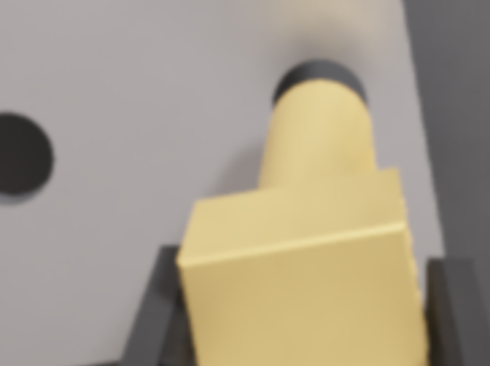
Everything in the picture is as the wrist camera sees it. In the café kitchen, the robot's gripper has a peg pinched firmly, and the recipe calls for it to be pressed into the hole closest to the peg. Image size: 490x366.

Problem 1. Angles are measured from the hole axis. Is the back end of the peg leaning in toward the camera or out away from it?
toward
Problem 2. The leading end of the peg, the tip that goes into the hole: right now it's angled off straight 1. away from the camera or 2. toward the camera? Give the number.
1
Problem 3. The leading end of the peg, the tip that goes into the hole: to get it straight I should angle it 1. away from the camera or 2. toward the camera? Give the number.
2
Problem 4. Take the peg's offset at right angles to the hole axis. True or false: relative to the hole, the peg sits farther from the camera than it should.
False
